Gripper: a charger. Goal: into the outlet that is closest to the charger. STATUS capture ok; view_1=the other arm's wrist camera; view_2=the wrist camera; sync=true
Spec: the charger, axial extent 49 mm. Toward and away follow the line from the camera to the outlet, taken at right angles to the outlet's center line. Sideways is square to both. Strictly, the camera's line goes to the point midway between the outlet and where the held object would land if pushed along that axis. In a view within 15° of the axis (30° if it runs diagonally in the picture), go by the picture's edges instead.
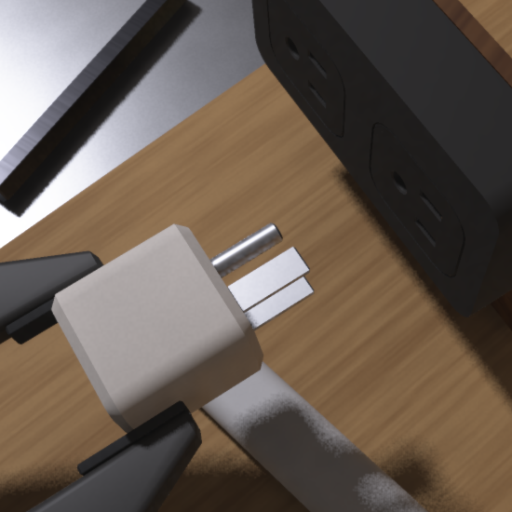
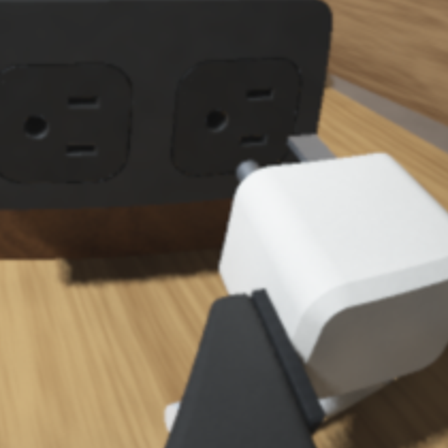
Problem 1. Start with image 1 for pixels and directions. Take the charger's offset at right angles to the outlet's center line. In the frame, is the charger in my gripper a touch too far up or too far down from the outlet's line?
up
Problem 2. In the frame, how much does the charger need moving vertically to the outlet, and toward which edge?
4 mm, toward the bottom edge
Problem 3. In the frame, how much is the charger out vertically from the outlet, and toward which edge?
4 mm, toward the top edge
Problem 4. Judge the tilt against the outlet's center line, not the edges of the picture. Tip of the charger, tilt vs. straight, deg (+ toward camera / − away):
4°
